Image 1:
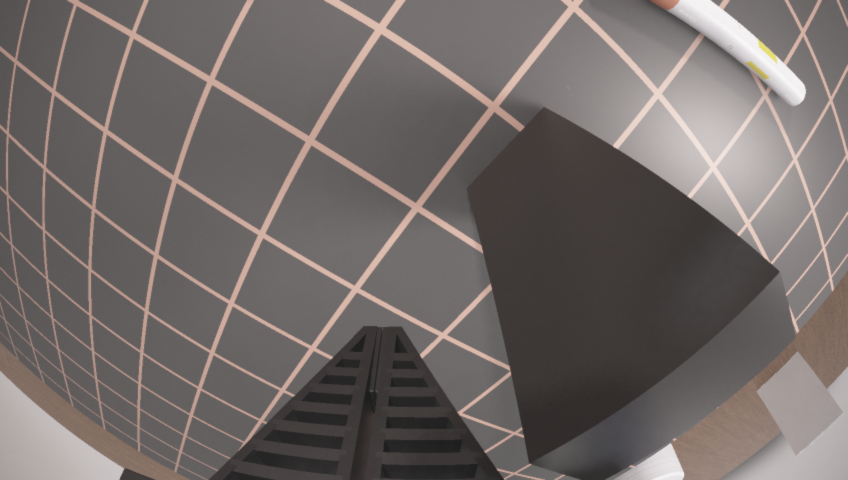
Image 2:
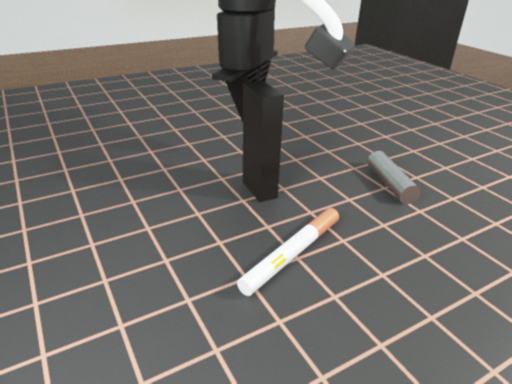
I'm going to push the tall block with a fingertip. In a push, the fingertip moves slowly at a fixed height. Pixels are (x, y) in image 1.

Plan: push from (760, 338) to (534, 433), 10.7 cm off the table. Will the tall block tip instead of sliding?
Yes
